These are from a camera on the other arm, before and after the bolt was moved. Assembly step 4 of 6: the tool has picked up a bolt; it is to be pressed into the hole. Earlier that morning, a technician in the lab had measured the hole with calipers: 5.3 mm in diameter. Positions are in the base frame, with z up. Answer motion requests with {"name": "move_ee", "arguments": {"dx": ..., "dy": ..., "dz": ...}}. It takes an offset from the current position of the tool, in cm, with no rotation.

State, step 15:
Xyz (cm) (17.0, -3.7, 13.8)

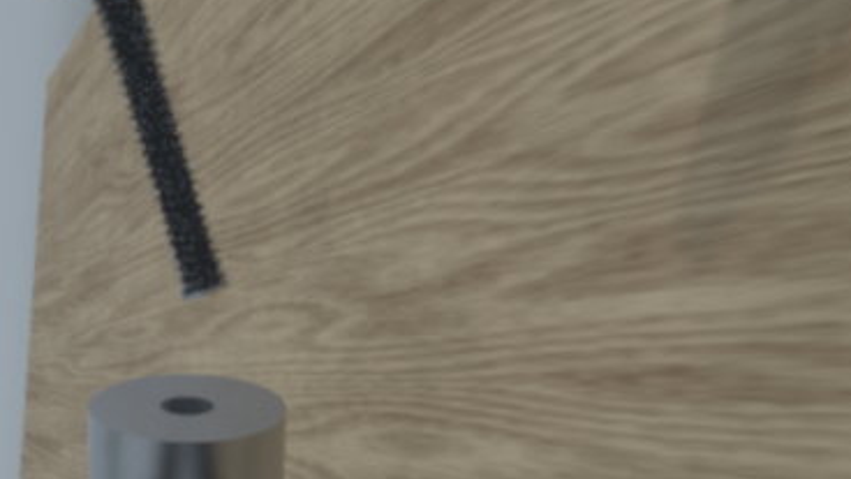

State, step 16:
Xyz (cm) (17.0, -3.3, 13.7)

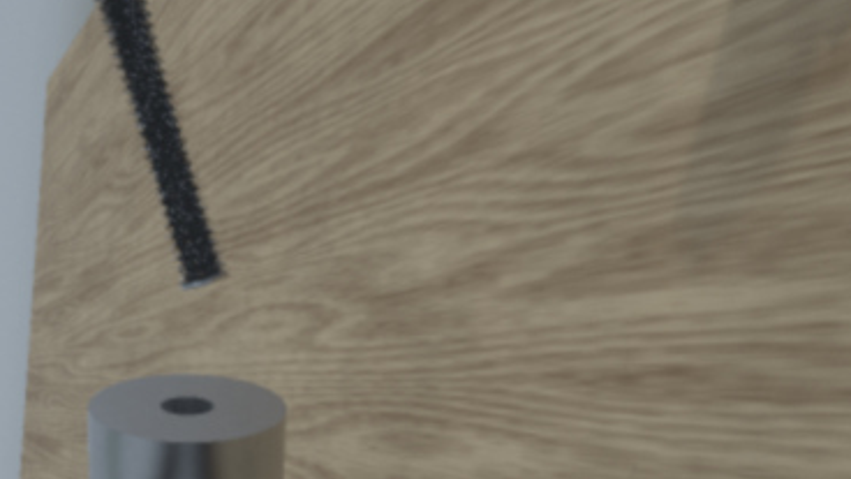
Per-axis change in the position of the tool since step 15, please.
(0.0, 0.4, -0.1)

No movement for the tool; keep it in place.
{"name": "move_ee", "arguments": {"dx": 0.0, "dy": 0.0, "dz": 0.0}}
